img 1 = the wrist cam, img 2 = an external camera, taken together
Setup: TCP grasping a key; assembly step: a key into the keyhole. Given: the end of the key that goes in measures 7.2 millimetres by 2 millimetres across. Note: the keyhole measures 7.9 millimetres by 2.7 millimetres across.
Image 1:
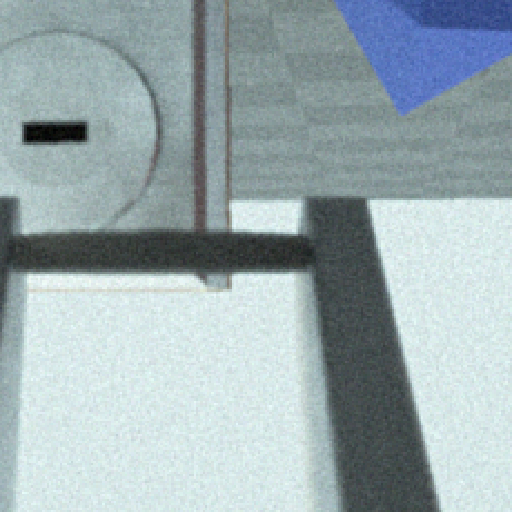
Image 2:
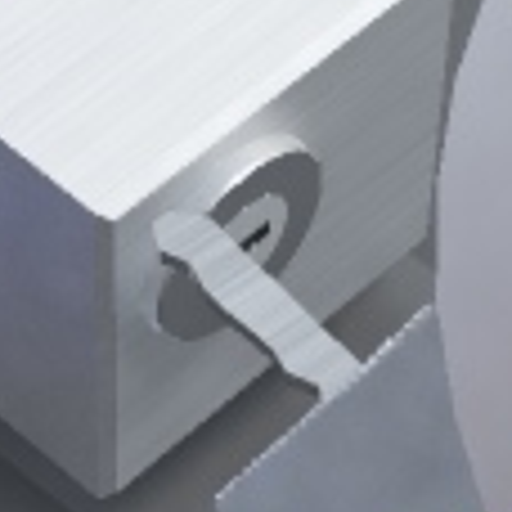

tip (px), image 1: [160, 266]
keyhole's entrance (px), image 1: [55, 132]
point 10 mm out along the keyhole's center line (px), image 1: [39, 123]
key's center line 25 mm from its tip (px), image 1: [160, 260]
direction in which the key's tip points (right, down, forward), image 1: [0.00, 0.19, 0.98]
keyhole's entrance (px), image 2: [243, 247]
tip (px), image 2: [161, 223]
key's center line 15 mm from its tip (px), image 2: [258, 317]
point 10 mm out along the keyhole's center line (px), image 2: [312, 301]
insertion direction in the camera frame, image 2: [-0.73, -0.57, 0.38]
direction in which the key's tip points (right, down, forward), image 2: [-0.65, -0.63, 0.42]
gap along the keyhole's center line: 0.3 mm
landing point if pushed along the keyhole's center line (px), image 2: [159, 221]
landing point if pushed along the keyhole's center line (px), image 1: [160, 266]

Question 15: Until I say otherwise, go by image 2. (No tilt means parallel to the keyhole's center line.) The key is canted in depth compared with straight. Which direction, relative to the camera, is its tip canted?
Away from the camera

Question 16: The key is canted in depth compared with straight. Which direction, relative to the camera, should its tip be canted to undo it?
Toward the camera

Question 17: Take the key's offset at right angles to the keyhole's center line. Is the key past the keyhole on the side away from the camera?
No

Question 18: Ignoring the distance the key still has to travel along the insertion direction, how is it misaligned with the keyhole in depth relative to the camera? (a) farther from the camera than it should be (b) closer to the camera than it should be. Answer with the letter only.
b

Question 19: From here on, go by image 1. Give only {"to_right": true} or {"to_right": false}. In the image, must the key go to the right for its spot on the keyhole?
{"to_right": false}

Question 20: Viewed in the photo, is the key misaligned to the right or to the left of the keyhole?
Right
